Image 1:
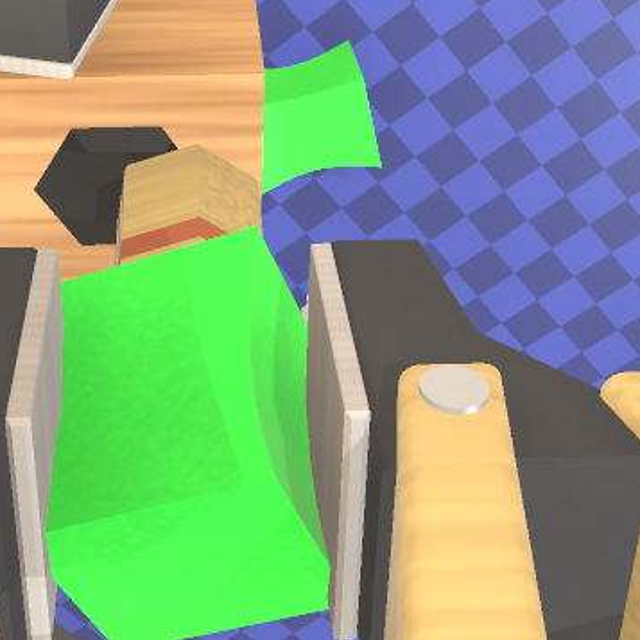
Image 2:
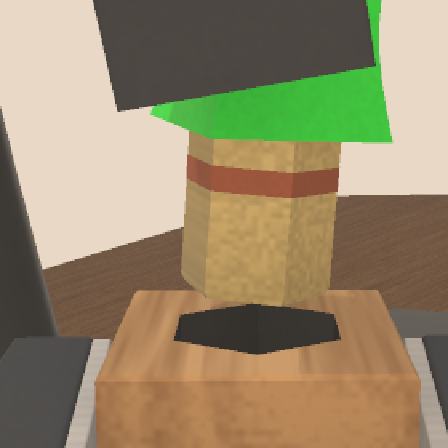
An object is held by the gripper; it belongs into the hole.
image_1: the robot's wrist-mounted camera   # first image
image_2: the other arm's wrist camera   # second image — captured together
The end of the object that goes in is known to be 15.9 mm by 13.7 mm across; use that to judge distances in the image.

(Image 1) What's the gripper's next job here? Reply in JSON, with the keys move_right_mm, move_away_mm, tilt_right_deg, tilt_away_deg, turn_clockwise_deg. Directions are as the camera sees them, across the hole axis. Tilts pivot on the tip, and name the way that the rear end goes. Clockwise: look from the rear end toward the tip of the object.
{"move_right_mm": -7.1, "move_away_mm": 0.6, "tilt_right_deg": 0, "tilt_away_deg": -4, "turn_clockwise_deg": 21}
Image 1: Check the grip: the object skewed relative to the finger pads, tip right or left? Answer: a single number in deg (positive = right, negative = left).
1
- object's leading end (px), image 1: (186, 197)
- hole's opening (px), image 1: (119, 188)
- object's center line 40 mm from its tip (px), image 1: (190, 549)
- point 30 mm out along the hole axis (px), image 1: (108, 407)
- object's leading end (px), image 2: (253, 286)
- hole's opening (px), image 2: (257, 326)
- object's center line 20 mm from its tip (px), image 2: (267, 97)
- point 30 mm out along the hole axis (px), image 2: (255, 19)
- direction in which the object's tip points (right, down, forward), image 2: [-0.07, 0.98, 0.18]
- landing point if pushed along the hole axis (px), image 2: (254, 307)
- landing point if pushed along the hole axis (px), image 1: (186, 184)
